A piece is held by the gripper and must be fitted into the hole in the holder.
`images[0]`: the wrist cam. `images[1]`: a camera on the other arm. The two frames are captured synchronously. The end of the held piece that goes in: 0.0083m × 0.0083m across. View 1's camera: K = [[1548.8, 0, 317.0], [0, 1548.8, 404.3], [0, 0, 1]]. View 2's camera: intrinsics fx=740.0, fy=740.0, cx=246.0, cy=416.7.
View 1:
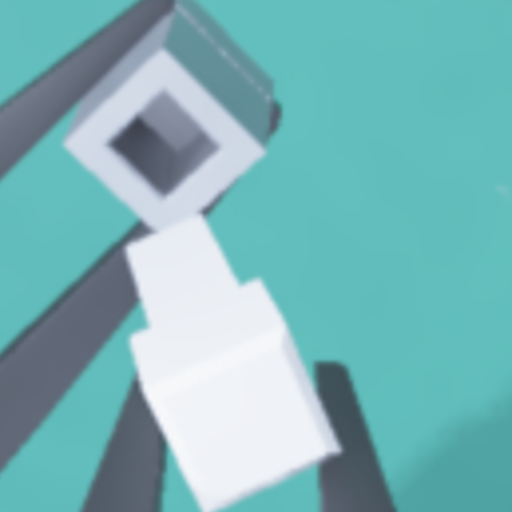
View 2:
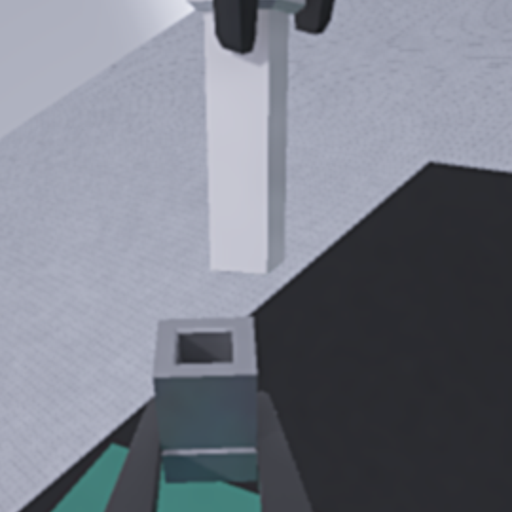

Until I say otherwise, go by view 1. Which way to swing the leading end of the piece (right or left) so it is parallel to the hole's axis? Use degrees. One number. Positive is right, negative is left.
9
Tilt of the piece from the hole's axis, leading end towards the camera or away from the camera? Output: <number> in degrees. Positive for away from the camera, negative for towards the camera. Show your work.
Leading end at [179, 265]
30 mm back along its center line: [217, 356]
If it were straight, that would be at [146, 415]
The difference has a component of 67.6 px towards the camera
At about 9.95 px/mm, that's 67.6 / 9.95 = 6.8 mm
Its back end leans asin(6.8 / 30) = 13° that way, so its leading end points away from the camera
=> 13
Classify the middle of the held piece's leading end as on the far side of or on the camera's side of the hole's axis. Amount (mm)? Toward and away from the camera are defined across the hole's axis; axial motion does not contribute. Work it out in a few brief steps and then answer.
View 1: leading end at [179, 265], hole at [164, 147]
View 2: leading end at [248, 266], hole at [205, 345]
Let g be the gap along the axis, d the offset away from view 1's camera, and s the offset to the right in view 1
s ≈ 4.6 mm
In view 1 it looks 11.2 mm out along the axis: 0.38 g + 0.92 d - 0.03 s = 11.2
In view 2 it looks 10.9 mm out along the axis: 0.82 g - 0.51 d + 0.28 s = 10.9
Solving: g = 15.4 mm, d = 6.0 mm
=> Far side, 6.0 mm
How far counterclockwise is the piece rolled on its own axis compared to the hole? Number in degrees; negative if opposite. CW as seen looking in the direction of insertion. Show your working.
Across its leading end, its midline runs from [142, 282] to [215, 249]
Matched to the hole, that would run from [151, 293] to [207, 237]
So it's rolled about 22° clockwise
=> -22
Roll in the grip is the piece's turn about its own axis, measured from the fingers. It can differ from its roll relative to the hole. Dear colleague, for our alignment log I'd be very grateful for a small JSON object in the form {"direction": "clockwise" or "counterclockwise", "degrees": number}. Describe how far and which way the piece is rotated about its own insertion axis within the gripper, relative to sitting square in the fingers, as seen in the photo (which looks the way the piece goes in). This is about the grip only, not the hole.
{"direction": "counterclockwise", "degrees": 22}
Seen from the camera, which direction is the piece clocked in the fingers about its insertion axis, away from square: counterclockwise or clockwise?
counterclockwise
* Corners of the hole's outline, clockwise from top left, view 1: [107, 145], [163, 92], [221, 149], [165, 200]
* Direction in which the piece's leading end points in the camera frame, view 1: [-0.19, -0.34, 0.92]
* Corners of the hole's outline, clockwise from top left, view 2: [178, 330], [232, 328], [233, 361], [176, 362]
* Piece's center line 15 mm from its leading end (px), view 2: [248, 156]
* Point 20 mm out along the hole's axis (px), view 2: [198, 229]
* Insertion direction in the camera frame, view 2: [0.01, 0.76, 0.66]
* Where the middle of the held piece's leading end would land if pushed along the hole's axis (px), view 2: [249, 353]
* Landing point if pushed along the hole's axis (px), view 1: [192, 206]
